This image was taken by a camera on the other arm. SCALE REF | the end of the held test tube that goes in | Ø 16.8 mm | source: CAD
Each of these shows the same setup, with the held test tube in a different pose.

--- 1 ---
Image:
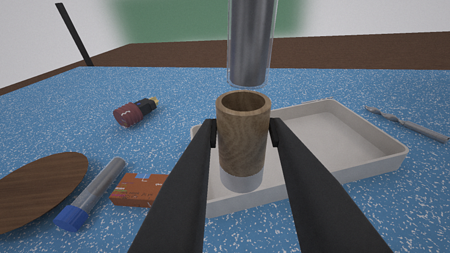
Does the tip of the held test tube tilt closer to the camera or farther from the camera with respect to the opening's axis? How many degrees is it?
5° closer

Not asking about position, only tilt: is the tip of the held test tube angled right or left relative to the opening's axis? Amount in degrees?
2° left

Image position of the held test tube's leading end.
(246, 83)

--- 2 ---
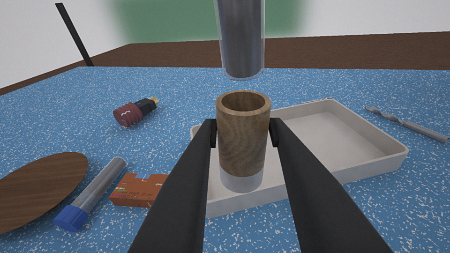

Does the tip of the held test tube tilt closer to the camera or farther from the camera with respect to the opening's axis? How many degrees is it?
6° farther

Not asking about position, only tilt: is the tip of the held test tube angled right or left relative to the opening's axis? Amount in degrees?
5° right

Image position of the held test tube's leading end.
(243, 72)
